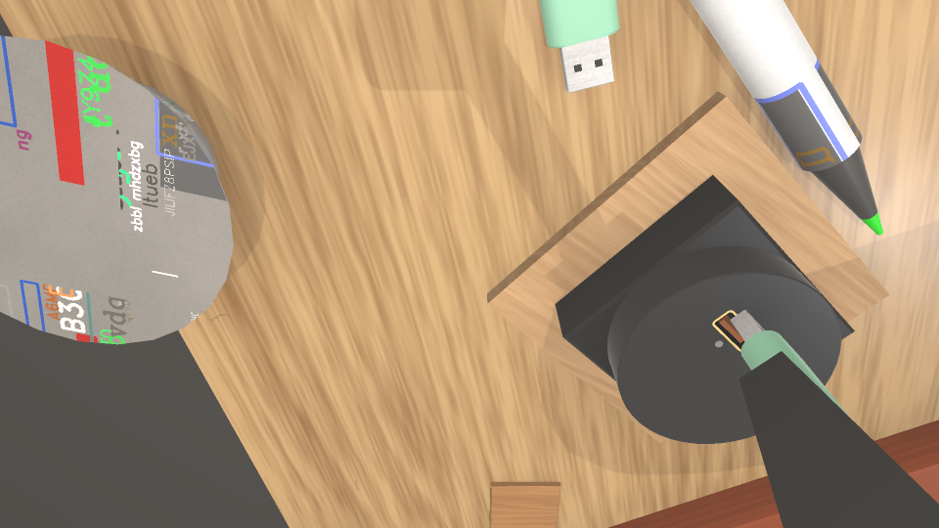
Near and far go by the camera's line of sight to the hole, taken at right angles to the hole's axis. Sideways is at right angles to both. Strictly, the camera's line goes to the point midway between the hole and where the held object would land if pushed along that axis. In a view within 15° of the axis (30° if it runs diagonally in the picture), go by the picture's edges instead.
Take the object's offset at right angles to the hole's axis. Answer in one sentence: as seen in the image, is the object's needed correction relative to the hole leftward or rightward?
Its needed correction is leftward.
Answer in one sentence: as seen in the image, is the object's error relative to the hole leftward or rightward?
Its error is rightward.
